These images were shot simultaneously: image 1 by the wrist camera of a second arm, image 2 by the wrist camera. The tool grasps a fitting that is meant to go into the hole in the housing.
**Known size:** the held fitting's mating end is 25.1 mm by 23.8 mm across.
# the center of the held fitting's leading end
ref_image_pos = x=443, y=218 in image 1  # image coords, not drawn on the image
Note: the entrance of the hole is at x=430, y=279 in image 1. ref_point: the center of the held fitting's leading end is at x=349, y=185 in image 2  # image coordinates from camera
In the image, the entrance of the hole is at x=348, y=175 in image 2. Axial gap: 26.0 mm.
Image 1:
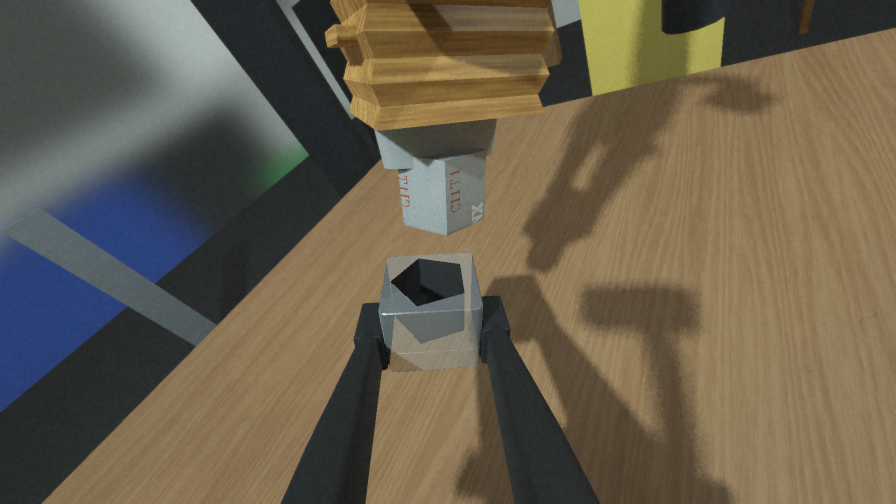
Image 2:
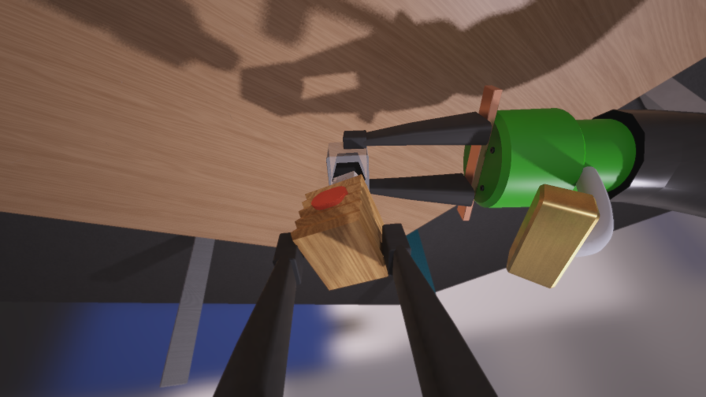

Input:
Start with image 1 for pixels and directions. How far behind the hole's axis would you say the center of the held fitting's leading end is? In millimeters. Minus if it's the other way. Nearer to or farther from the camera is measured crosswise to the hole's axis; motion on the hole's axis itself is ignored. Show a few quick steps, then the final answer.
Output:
Image 1: tip at x=443, y=218, hole at x=430, y=279
Image 2: tip at x=349, y=185, hole at x=348, y=175
Let g be the gap along the axis, d the offset away from image 1's camera, and s the offset to the right in image 1
s ≈ 5.6 mm
In image 1 it looks 19.4 mm out along the axis: 0.78 g + 0.63 d - 0.02 s = 19.4
In image 2 it looks 1.0 mm across the axis (right is positive): -1.0 d - 0.04 s = 1.0
Solving: g = 26.0 mm, d = -1.2 mm
Answer: -1.2
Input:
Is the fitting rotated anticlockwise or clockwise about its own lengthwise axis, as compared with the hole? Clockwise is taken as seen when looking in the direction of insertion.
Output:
anticlockwise
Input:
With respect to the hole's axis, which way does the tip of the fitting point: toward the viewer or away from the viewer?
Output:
toward
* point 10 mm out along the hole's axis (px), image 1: x=428, y=257
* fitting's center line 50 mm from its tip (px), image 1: x=435, y=31
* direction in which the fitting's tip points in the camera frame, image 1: [0.03, 0.86, 0.51]
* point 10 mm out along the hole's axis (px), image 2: x=348, y=181
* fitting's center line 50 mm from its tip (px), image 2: x=345, y=232
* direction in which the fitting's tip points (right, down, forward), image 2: [0.04, -0.56, 0.83]
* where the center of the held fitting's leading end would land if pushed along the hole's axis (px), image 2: x=349, y=169
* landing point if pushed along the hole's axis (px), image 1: x=445, y=280
